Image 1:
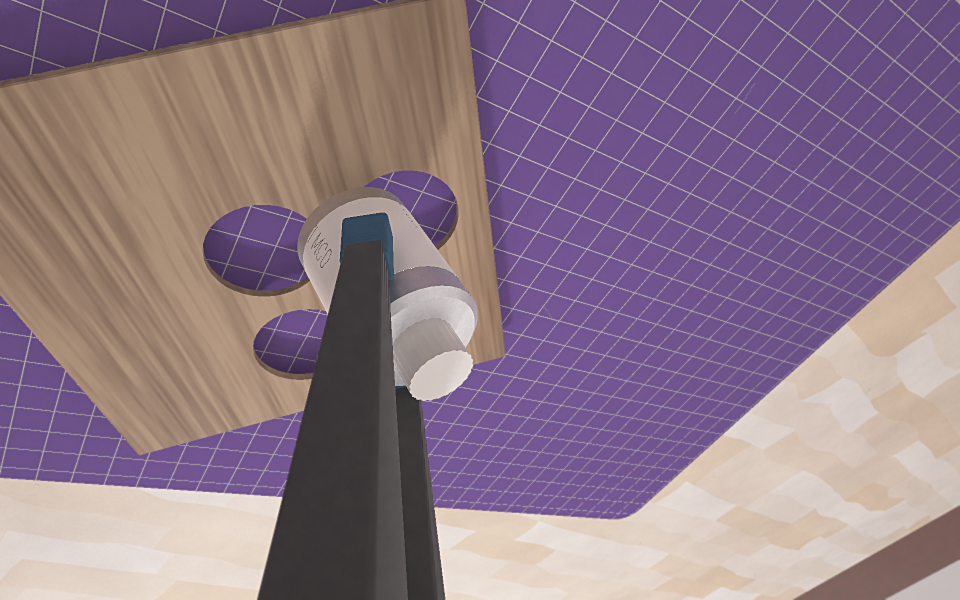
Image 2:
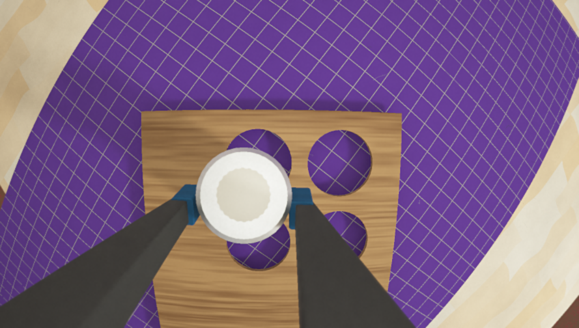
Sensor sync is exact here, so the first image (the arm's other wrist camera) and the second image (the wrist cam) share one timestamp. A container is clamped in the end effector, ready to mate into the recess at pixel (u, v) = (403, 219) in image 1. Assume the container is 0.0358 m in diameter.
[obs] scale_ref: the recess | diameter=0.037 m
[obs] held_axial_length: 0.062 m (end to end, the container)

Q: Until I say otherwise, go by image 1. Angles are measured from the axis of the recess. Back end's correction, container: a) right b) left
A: b

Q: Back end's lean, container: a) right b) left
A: a

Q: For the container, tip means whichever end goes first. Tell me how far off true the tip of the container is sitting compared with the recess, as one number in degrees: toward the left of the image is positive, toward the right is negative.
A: 14°

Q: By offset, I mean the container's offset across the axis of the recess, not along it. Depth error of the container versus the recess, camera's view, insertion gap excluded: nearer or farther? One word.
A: nearer

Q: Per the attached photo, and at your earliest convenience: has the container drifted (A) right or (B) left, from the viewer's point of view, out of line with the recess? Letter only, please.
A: B

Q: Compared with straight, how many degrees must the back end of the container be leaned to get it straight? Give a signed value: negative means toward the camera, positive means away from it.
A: -4°

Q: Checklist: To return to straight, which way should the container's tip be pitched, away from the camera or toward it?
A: The tip should be pitched 4° away from the camera.
